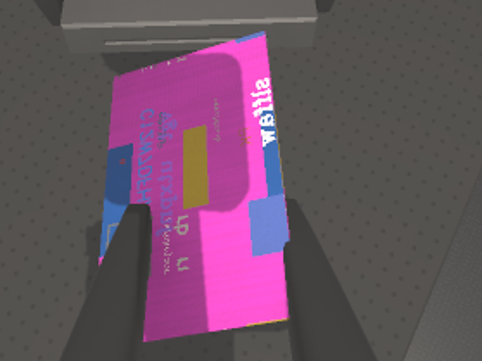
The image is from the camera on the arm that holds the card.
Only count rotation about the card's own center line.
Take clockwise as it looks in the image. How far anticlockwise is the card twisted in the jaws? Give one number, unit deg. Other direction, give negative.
23
